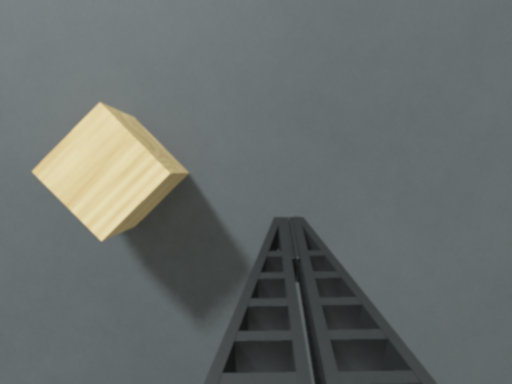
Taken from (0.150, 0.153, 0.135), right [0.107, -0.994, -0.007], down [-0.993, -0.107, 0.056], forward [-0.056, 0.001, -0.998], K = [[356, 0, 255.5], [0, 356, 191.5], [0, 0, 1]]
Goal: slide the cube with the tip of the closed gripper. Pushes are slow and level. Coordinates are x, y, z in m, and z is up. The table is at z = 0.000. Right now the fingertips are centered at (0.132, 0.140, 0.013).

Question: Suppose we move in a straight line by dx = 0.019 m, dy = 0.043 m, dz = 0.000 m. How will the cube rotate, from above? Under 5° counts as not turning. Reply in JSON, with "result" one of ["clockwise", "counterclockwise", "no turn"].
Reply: {"result": "counterclockwise"}

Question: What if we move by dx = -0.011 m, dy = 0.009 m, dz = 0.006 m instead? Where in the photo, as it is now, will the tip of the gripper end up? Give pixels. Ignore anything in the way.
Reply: (259, 261)

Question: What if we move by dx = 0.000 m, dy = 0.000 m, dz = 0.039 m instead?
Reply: (302, 254)

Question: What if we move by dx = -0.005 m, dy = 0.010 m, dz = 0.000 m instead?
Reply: (256, 240)

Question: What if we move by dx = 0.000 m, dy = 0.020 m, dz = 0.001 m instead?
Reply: (231, 222)
